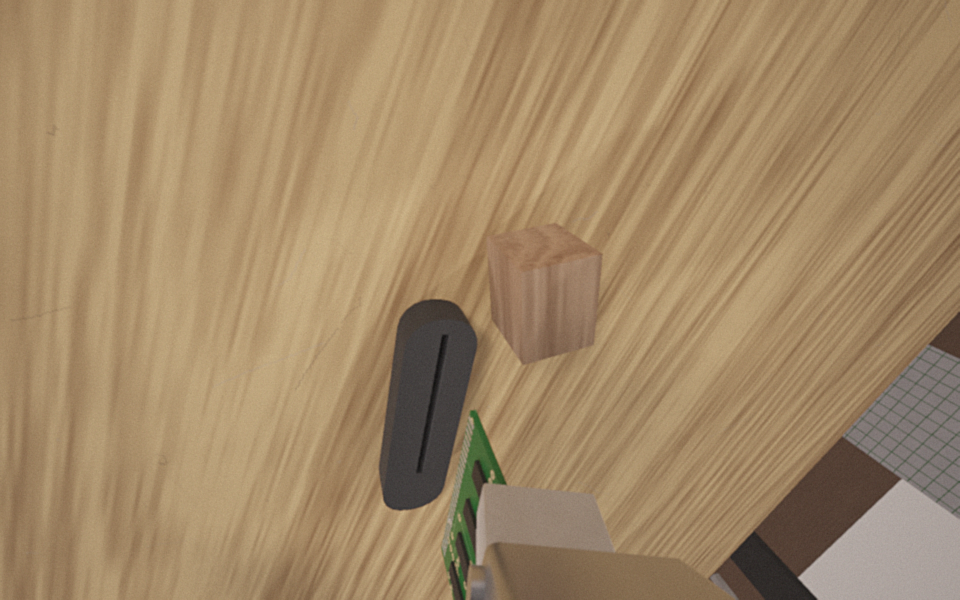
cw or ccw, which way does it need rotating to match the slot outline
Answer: cw
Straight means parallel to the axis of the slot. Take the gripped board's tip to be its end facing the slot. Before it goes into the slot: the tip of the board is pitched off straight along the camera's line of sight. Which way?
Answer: Toward the lens
